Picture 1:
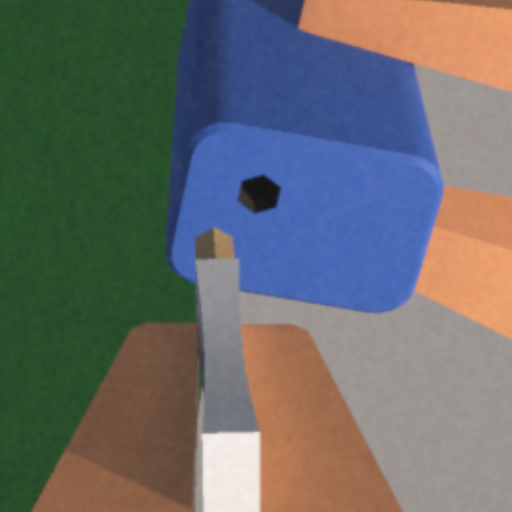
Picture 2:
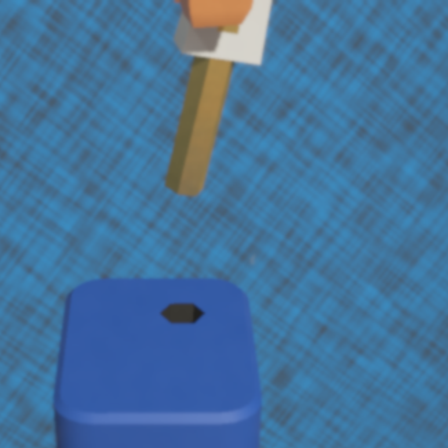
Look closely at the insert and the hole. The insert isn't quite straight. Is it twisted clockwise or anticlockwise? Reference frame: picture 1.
anticlockwise
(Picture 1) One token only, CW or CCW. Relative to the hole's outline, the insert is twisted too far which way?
CCW
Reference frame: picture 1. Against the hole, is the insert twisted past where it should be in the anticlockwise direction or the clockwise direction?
anticlockwise
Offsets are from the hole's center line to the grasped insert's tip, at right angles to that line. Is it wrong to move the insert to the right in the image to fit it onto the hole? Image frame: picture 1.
No
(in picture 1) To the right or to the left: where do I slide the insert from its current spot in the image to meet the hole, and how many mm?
To the right, 4.1 mm
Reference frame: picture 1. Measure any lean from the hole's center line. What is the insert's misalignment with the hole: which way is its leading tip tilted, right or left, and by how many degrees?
Left, 2.1 degrees
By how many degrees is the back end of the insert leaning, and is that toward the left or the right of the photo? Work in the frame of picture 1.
2.1°, toward the right.
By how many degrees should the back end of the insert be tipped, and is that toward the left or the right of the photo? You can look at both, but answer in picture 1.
2.1°, toward the left.
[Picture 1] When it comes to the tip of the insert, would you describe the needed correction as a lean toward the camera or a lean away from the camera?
Toward
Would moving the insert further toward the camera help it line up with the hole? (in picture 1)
No
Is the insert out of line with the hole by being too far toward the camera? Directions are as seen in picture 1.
Yes
